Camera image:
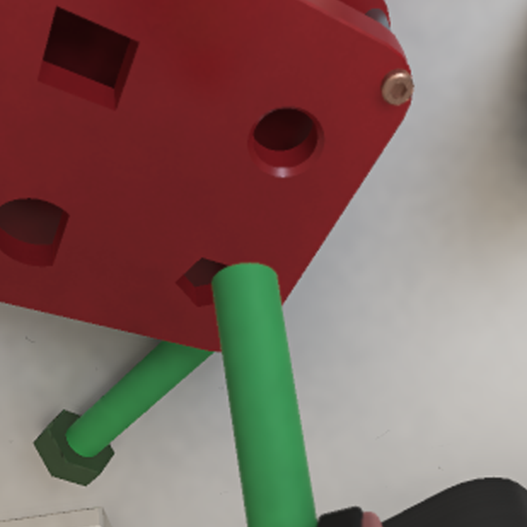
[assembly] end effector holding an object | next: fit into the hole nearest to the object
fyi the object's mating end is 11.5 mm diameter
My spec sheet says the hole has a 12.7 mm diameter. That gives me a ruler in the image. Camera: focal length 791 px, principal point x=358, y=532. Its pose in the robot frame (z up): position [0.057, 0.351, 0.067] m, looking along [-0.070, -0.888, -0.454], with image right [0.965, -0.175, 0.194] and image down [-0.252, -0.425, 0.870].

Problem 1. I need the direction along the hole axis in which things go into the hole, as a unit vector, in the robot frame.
[0.00, 0.00, -1.00]

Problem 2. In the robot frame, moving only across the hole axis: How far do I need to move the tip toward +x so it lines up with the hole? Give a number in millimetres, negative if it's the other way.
+12.7

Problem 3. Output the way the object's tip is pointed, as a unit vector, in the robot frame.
[0.07, 0.27, -0.96]

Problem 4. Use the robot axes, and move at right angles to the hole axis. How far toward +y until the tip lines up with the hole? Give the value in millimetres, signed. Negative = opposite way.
+0.3

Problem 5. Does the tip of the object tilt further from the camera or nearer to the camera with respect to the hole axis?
nearer

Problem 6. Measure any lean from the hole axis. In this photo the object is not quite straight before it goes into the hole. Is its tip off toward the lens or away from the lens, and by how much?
Toward the lens, 16°

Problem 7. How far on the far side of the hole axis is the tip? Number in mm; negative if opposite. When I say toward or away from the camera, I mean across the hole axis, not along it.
+1.8

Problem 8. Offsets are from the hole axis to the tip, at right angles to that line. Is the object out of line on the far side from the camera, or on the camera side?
On the far side from the camera, 1.8 mm.

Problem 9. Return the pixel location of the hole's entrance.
x=286, y=143

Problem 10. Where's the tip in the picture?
x=244, y=281

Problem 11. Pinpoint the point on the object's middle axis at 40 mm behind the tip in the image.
x=278, y=499

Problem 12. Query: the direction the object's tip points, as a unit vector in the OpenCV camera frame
[-0.17, -0.97, 0.19]

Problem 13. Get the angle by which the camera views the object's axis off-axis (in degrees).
60 deg

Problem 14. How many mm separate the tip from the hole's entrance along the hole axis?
31.3 mm

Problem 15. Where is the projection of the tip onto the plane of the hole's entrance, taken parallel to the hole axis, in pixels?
x=223, y=163

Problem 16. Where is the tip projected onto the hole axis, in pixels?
x=313, y=259
